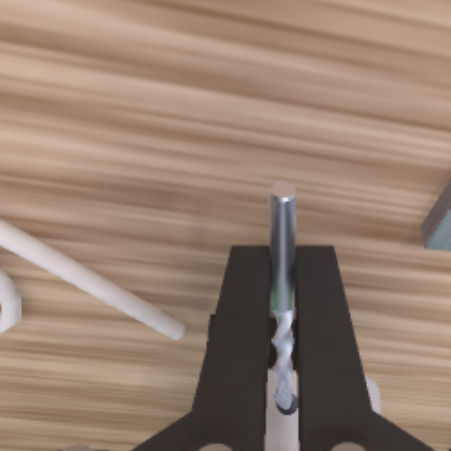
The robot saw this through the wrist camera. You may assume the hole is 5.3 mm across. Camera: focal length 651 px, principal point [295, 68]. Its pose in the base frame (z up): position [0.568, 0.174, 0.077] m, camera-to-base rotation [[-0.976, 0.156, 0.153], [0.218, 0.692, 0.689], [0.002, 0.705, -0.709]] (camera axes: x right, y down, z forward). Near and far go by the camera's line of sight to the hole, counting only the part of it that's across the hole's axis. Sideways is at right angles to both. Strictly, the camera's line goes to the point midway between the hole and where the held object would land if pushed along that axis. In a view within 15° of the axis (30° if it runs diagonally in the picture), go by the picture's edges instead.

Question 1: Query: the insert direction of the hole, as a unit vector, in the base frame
[0.37, 0.93, 0.00]
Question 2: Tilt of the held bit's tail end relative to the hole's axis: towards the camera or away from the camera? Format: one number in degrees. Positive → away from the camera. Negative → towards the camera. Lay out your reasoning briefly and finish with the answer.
Leading end at [282, 401]
50 mm back along its center line: [282, 269]
If it were straight, that would be at [323, 303]
The difference has a component of 15.2 px away from the camera
At about 5.17 px/mm, that's 15.2 / 5.17 = 2.9 mm
Its tail end leans asin(2.9 / 50) = 3° that way, so its leading end points towards the camera
Answer: 3
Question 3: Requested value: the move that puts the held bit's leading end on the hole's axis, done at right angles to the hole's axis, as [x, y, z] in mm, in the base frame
[-1.6, 0.7, -1.1]
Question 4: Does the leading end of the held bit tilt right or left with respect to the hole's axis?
Right
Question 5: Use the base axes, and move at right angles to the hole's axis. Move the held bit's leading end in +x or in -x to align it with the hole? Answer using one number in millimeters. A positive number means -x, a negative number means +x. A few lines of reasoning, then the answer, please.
Move right ≈ 1.2 mm, along [-0.85, 0.34, 0.40]
Move away from the camera ≈ 1.7 mm, along [-0.37, 0.15, -0.92]
x: 1.2 × -0.85 + 1.7 × -0.37 = -1.6 mm
Answer: 1.6
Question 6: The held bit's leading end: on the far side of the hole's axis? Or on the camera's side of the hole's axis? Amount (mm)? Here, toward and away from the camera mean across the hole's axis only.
1.7 mm to the camera's side
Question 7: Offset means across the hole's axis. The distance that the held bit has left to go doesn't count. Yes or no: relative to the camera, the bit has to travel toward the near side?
No
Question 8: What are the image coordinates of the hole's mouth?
[287, 402]
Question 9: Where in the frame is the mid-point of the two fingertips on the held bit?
[282, 269]
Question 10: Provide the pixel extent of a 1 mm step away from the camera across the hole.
4.4
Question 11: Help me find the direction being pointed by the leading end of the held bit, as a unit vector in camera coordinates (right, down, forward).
[-0.01, 0.79, 0.61]
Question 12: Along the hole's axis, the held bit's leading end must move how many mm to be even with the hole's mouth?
3.9 mm
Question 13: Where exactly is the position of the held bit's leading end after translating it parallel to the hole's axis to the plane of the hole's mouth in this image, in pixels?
[279, 407]
